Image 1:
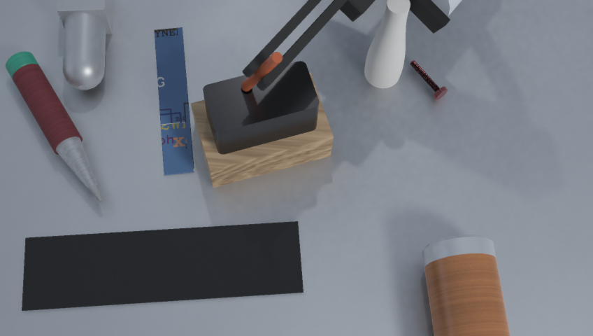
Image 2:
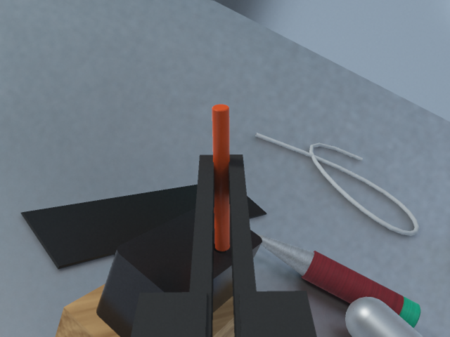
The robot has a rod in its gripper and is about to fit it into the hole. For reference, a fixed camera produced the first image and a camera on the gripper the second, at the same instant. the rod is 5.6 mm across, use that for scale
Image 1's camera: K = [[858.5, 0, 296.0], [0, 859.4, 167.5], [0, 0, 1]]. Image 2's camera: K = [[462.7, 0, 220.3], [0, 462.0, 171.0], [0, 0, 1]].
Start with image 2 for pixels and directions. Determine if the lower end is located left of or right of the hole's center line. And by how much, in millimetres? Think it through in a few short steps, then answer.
Lower end at [222, 247], hole at [219, 247]
Gap along the axis ≈ 1.1 mm
Pushed straight in, it lands at [221, 249]
Its miss has a component of 2.5 px right
Scale that way ≈ 2.62 px/mm
Offset = 2.5 / 2.62 = 1.0 mm
Answer: Right, 1.0 mm
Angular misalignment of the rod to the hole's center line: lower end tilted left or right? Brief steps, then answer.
Lower end at [222, 247]
50 mm back along its center line: [220, 127]
If it were straight, that would be at [275, 134]
The difference has a component of 52.2 px left
At about 3.02 px/mm, that's 52.2 / 3.02 = 17.3 mm
Its top leans asin(17.3 / 50) = 20° that way, so its lower end points right
Answer: Right
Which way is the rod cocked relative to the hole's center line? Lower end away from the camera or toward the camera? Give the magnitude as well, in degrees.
Away, 7°
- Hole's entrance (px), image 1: [246, 88]
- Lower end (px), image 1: [245, 86]
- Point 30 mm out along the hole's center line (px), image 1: [245, 61]
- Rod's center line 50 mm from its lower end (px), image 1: [272, 61]
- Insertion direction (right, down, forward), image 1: [-0.02, 0.39, 0.92]
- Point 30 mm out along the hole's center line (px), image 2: [249, 184]
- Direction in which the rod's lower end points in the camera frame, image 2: [0.01, 0.87, 0.50]
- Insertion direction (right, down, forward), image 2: [-0.35, 0.82, 0.45]
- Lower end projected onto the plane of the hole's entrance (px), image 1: [246, 87]
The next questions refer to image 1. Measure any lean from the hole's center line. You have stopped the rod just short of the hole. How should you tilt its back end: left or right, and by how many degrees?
Left, 16°
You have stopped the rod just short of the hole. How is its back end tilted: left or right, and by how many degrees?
Right, 16°
